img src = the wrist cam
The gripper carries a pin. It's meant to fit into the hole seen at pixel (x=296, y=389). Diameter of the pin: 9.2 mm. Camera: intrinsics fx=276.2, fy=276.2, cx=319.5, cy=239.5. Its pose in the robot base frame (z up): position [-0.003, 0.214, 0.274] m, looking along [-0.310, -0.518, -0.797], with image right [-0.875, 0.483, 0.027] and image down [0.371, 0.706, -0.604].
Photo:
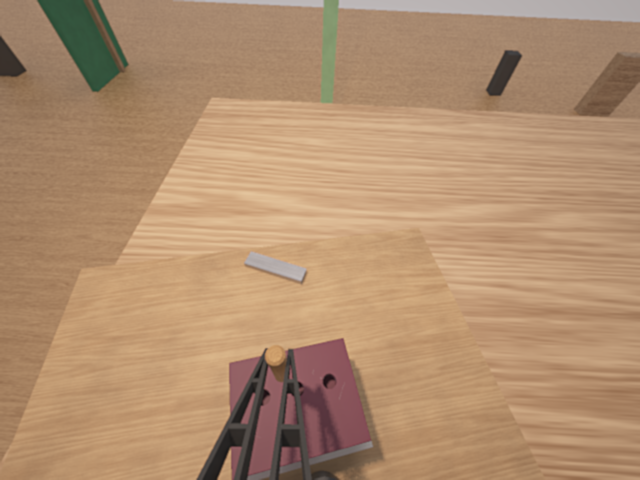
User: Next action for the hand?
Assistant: Move the pin 7 mm right and 3 mm down in the image. Then guide it straight in.
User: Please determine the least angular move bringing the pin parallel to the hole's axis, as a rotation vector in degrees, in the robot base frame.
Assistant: [0, 0, 0]
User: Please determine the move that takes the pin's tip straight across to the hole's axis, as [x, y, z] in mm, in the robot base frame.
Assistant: [-4.9, 6.0, 0.0]
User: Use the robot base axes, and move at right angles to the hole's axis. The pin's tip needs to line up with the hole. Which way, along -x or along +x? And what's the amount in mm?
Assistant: -x, 5 mm
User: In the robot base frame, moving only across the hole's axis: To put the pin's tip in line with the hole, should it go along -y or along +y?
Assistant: +y
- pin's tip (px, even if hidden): [282, 373]
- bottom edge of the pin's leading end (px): [281, 380]
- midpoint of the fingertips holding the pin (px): [279, 351]
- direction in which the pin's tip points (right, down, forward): [-0.03, 0.60, 0.80]
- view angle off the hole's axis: 9.2 degrees
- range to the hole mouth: 20.8 cm
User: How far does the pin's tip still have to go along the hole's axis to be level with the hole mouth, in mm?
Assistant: Unclear from nearly end-on: about 24 to 46 mm. A look from the side would help.
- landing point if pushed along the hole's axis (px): [286, 384]
